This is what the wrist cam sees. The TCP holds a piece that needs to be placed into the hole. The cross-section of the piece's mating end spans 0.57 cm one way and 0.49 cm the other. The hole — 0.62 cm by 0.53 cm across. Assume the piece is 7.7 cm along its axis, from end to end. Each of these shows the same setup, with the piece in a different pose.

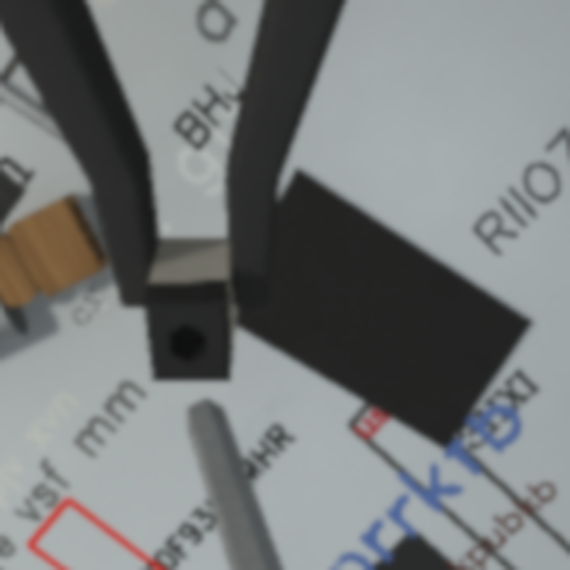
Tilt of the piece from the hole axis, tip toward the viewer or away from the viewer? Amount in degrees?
Away, 4°
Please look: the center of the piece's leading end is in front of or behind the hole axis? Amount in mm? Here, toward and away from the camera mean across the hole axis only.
Behind, 1.3 mm
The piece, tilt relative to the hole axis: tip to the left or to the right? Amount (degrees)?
Left, 13°

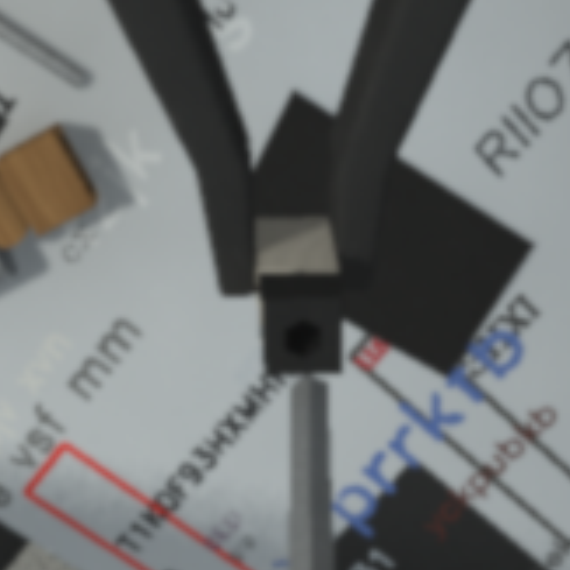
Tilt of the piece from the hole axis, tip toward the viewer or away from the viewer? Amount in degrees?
Away, 3°
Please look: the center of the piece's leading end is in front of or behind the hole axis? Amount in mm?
0.0 mm
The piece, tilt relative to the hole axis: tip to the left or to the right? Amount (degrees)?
Right, 4°

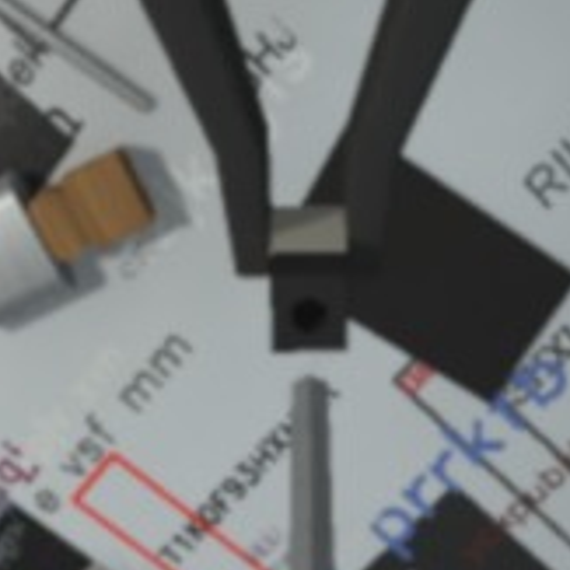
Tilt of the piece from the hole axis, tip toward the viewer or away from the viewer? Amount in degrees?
0°
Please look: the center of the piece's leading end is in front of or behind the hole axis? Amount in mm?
0.0 mm
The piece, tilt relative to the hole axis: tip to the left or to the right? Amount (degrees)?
0°

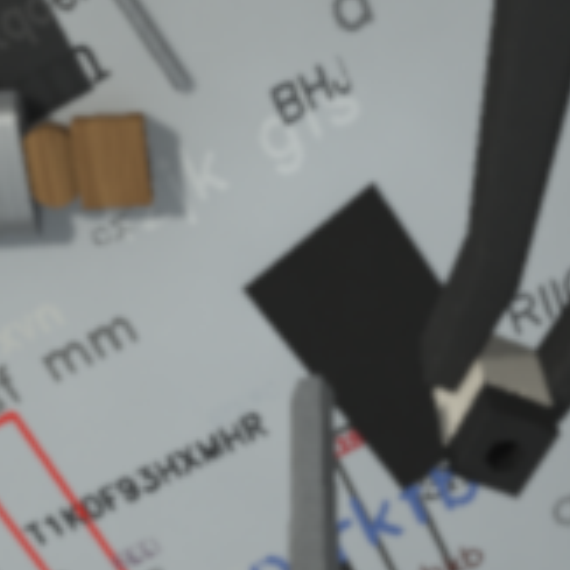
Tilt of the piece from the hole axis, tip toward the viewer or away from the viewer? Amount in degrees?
0°
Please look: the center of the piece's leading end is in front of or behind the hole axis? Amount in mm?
In front, 17.3 mm
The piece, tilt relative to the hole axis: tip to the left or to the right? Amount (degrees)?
0°

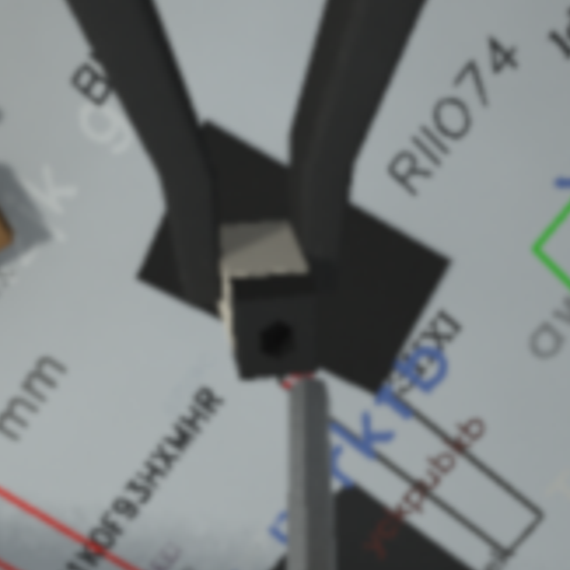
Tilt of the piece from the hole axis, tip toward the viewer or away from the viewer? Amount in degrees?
Away, 3°
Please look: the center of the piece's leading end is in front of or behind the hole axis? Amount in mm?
Behind, 1.7 mm
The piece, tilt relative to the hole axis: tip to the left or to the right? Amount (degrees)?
Right, 10°

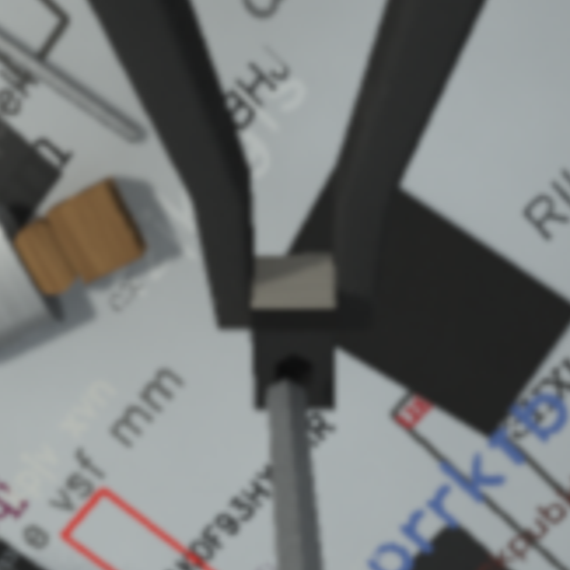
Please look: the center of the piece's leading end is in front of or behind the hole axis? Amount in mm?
Behind, 0.4 mm
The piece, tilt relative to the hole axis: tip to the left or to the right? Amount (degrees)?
Left, 3°

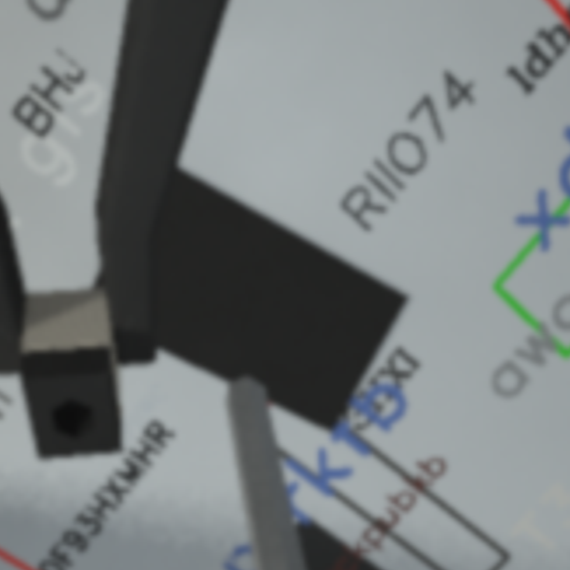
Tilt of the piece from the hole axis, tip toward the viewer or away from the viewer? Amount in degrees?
0°
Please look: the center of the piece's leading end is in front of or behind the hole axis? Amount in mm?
In front, 2.9 mm
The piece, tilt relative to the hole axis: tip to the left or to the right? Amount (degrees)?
0°
